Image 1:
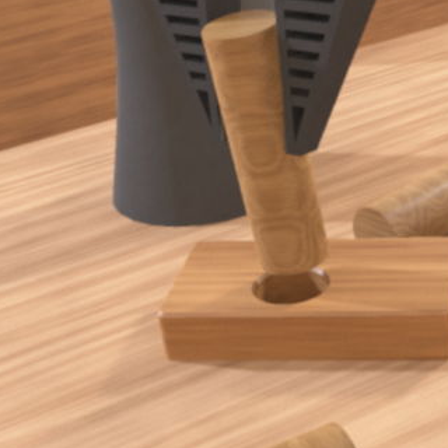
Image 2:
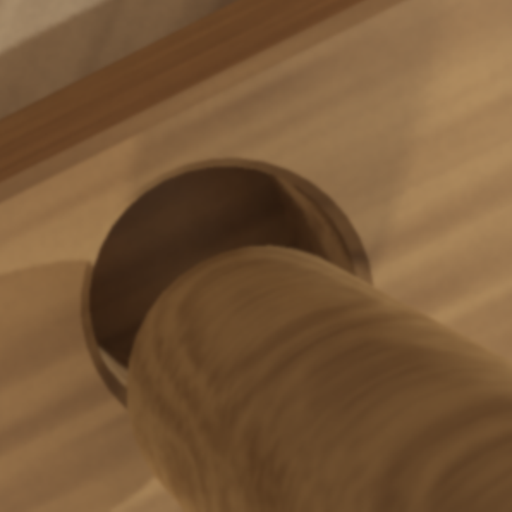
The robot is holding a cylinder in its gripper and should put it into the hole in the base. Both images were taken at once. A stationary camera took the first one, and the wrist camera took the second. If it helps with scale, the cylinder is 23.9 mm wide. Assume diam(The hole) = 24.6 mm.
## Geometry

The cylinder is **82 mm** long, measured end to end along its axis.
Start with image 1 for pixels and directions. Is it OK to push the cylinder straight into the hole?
Not yet. Swing the cylinder's rear end 5° right, pivoting on its tip. Move the cylinder 0.25 cm left and 0.30 cm towards the camera. Then slide it straight in.
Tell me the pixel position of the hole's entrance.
x=290, y=284
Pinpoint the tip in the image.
x=294, y=256
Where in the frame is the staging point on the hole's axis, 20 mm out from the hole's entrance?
x=283, y=231
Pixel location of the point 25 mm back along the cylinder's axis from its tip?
x=279, y=191
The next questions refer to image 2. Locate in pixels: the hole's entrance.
x=227, y=303
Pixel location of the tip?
x=265, y=388
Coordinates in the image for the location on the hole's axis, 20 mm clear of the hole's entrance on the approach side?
x=321, y=400
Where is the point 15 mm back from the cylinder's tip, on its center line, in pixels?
x=353, y=459
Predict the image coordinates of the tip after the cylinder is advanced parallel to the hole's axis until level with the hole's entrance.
x=227, y=346
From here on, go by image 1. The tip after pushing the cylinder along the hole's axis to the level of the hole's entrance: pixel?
x=297, y=279
